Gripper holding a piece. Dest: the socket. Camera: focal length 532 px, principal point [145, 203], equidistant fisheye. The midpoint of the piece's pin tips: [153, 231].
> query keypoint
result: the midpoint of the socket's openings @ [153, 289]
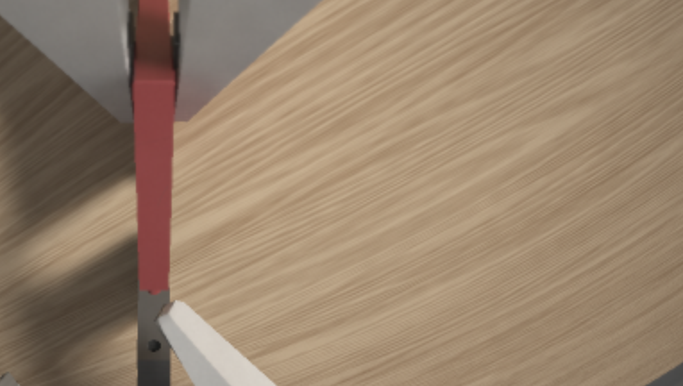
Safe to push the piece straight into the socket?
Yes. It's lined up and straight, so slide it straight in.
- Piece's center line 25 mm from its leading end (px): [153, 170]
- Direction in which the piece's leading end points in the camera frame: [0.01, 0.74, 0.68]
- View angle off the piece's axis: 44.4°
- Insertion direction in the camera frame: [0.01, 0.74, 0.68]
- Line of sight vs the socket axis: 38.2°
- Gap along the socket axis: 30.0 mm
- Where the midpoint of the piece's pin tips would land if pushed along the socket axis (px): [153, 289]
